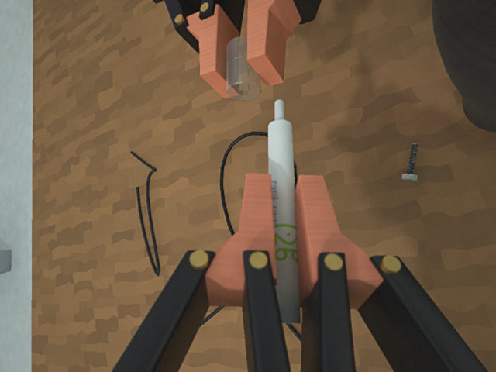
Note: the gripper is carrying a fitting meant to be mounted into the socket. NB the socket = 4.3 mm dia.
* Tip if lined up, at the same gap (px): (244, 116)
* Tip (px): (279, 102)

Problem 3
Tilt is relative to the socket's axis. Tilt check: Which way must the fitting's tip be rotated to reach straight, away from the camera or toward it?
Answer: The tip must be rotated 7° toward the camera.

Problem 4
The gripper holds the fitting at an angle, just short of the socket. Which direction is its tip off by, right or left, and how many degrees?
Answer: Right, 2 degrees

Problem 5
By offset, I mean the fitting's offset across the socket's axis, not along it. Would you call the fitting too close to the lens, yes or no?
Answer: Yes

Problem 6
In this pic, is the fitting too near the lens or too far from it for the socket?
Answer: Too near
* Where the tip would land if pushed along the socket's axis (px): (277, 76)
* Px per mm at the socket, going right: 2.2
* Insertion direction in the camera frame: [-0.02, -0.96, 0.29]
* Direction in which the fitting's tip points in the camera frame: [0.02, -0.91, 0.40]
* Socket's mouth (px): (243, 92)
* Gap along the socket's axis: 11.8 mm
